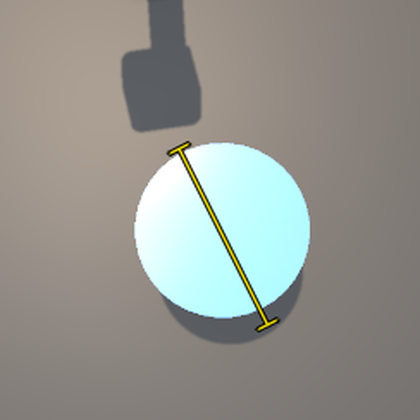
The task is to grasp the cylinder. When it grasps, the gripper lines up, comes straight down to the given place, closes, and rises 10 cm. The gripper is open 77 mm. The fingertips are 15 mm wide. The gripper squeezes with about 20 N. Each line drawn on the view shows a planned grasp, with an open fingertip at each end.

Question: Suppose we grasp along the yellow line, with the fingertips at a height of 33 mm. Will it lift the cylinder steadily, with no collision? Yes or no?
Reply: Yes
